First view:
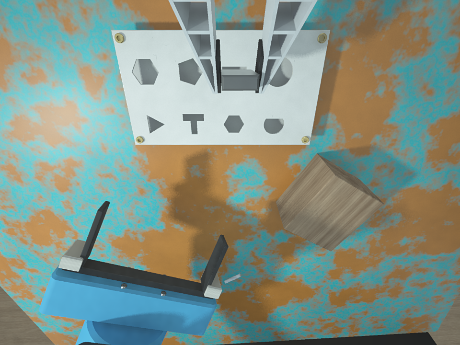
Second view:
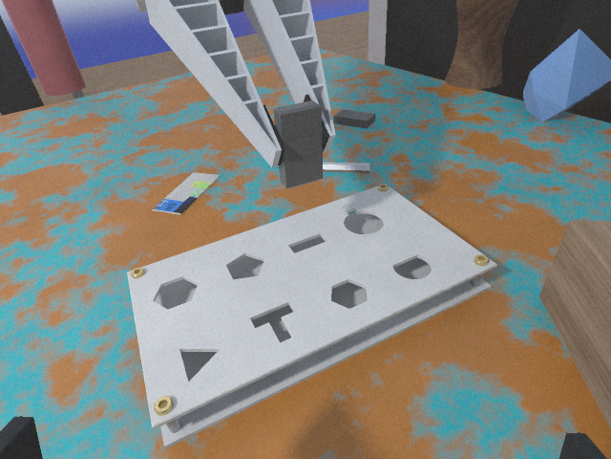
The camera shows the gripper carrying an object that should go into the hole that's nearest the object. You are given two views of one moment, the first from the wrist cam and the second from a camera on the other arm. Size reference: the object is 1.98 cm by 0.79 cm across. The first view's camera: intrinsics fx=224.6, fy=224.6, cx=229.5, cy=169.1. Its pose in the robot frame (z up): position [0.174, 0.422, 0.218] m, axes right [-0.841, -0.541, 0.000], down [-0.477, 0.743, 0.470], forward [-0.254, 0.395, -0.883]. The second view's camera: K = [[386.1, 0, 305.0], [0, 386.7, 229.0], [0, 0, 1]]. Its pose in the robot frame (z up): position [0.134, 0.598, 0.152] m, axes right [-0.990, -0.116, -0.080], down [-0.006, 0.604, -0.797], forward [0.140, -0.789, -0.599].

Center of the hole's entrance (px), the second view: (307, 243)
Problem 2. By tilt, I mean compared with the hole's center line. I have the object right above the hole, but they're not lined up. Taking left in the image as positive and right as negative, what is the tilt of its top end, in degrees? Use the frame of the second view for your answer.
-2°
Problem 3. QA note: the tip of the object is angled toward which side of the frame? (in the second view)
Left
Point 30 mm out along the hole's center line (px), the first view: (235, 75)
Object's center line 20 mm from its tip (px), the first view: (238, 79)
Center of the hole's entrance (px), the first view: (234, 72)
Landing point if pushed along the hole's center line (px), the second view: (307, 242)
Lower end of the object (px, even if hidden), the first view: (235, 75)
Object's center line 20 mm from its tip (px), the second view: (299, 144)
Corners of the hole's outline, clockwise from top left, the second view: (288, 245), (320, 233), (327, 241), (294, 253)
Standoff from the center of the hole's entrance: 3.83 cm
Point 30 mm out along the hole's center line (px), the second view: (303, 197)
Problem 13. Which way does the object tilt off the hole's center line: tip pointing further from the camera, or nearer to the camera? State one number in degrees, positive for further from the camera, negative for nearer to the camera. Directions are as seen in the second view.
-1
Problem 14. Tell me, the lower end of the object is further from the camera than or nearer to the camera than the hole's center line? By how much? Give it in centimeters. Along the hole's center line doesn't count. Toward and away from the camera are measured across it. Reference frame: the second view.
0.10 cm further
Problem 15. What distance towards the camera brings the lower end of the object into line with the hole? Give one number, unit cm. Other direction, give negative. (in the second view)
0.10
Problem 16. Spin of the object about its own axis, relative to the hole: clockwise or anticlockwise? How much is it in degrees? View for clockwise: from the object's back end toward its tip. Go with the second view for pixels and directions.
0°
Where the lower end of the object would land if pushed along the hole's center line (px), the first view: (234, 71)
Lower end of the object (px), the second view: (301, 182)
